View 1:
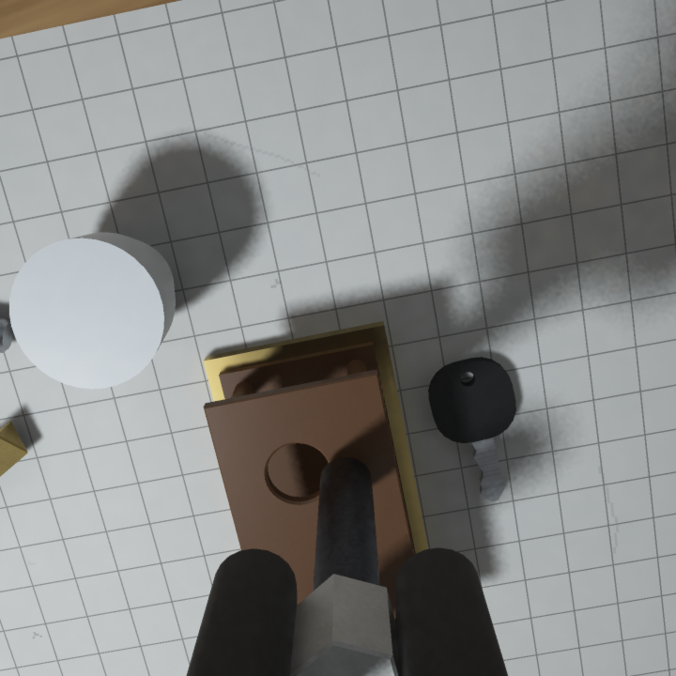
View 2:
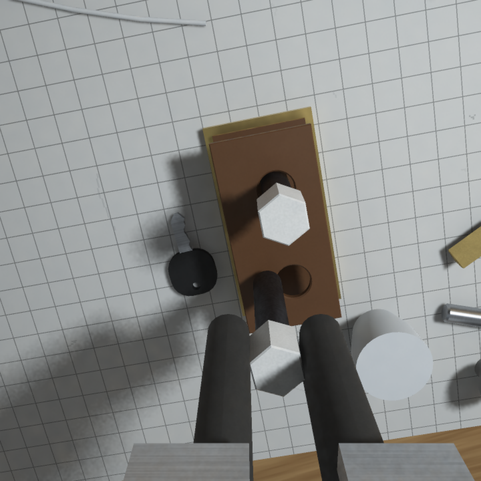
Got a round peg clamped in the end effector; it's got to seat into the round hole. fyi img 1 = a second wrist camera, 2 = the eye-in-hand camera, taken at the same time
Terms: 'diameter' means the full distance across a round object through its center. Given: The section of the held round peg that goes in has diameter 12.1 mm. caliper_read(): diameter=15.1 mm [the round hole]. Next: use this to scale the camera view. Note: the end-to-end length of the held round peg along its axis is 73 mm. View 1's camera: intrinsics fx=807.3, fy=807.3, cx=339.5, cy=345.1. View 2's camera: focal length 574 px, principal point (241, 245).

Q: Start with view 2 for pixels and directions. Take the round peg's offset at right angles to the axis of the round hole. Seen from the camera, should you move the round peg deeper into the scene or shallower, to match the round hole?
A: Deeper
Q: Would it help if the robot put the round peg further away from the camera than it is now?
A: Yes
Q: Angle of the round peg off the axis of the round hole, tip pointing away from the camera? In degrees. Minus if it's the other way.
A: 0.1
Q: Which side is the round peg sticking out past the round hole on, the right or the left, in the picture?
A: left
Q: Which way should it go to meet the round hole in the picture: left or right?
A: Right
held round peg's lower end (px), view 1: (345, 480)
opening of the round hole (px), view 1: (298, 473)
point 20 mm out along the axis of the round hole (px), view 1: (293, 512)
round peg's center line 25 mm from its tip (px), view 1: (346, 533)
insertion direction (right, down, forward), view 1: [0.00, -0.26, 0.97]
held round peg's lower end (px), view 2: (267, 283)
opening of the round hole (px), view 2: (293, 281)
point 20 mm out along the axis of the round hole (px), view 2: (297, 300)
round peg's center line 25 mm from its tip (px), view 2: (270, 307)
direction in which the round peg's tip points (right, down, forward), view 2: [0.00, -0.30, 0.95]
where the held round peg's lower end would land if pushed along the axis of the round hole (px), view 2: (267, 281)
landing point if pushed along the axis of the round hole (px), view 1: (345, 474)
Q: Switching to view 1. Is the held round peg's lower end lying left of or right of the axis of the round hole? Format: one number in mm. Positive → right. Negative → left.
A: 11.3
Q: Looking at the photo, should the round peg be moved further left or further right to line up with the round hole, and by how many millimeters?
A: Further left, 11.3 mm
